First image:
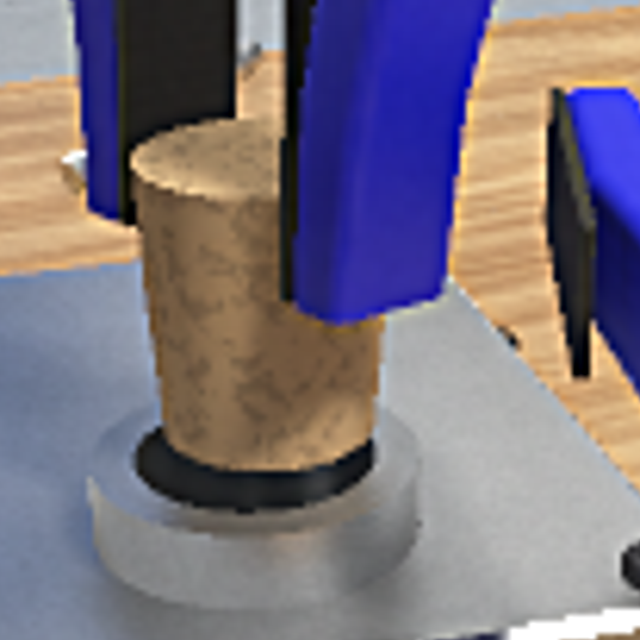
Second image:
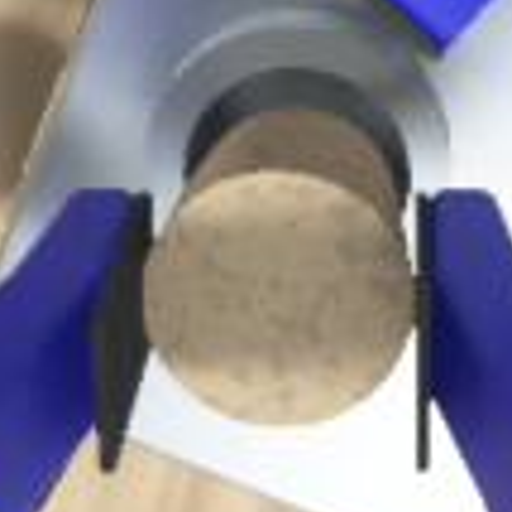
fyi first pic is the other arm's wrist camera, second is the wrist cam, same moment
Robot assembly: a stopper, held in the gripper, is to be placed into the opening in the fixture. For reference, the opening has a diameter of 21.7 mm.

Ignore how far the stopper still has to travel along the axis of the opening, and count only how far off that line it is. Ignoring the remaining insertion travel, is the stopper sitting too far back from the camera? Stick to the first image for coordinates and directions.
Yes.
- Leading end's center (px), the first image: (269, 422)
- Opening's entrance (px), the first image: (255, 453)
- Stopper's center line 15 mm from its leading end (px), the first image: (266, 264)
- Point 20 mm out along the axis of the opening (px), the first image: (250, 241)
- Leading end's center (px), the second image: (296, 205)
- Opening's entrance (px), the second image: (297, 179)
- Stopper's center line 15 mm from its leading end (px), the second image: (286, 261)
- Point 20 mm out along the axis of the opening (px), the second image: (283, 252)
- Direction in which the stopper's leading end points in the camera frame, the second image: [0.00, -0.37, 0.93]
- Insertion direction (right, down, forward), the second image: [0.00, -0.37, 0.93]
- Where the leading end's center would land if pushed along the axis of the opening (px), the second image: (298, 196)
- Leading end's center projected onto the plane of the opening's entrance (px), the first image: (270, 447)
